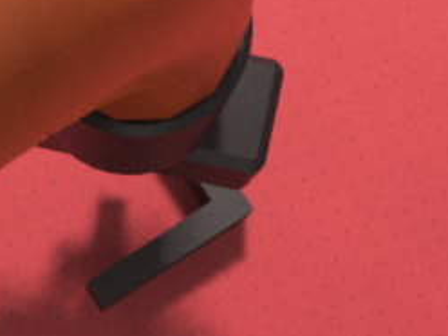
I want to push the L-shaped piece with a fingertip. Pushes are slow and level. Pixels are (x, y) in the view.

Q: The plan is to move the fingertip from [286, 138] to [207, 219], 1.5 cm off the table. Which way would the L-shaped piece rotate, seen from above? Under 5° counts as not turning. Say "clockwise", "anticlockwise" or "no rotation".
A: clockwise
